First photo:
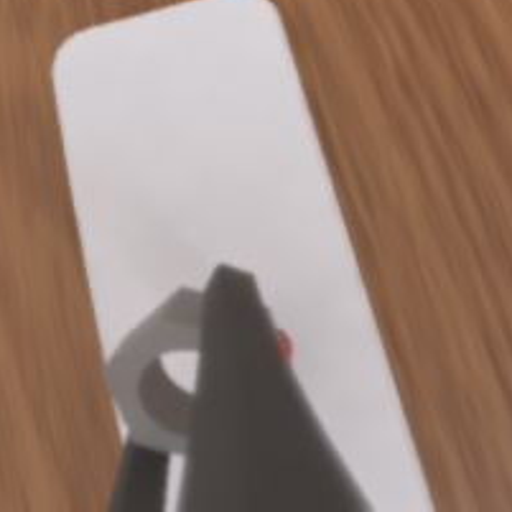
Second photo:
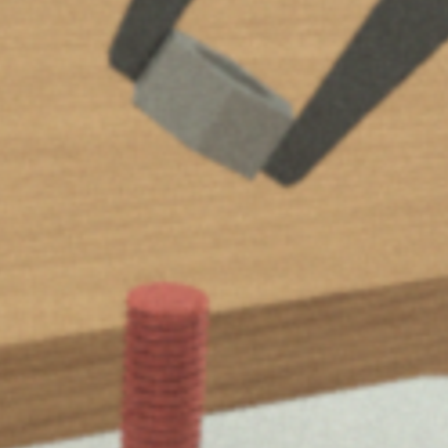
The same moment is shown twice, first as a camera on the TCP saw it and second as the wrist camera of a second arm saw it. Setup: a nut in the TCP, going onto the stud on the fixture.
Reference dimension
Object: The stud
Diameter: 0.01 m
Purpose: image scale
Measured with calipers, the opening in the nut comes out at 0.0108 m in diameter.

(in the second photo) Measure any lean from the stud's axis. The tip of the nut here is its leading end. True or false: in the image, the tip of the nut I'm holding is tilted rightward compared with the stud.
False

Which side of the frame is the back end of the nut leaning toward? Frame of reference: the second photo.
Right

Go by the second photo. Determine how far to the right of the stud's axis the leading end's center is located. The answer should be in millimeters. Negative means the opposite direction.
1.7

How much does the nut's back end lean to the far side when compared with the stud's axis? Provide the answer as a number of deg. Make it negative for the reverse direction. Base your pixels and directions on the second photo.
5

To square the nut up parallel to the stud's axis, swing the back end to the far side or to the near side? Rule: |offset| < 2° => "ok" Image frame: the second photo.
Near side
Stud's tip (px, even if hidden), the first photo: (239, 348)
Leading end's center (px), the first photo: (210, 357)
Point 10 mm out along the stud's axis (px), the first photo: (228, 345)
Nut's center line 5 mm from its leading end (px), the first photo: (200, 379)
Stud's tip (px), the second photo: (168, 295)
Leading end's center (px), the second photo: (191, 134)
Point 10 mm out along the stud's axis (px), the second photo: (172, 213)
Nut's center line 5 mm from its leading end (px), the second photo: (216, 98)
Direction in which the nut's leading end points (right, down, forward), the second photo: [-0.56, 0.80, 0.21]
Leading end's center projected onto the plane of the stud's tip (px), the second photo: (183, 296)
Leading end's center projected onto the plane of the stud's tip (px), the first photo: (235, 360)

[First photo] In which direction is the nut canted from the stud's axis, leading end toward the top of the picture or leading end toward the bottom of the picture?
Up

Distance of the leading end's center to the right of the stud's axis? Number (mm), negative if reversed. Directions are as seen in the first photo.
-0.5
